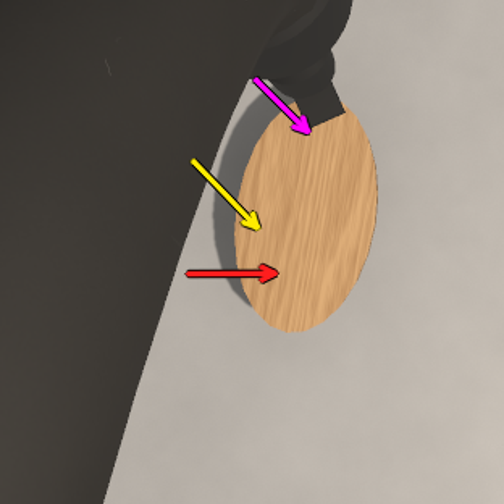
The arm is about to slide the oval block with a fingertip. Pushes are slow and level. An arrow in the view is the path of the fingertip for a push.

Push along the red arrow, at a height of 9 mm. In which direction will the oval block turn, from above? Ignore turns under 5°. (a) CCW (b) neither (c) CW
a
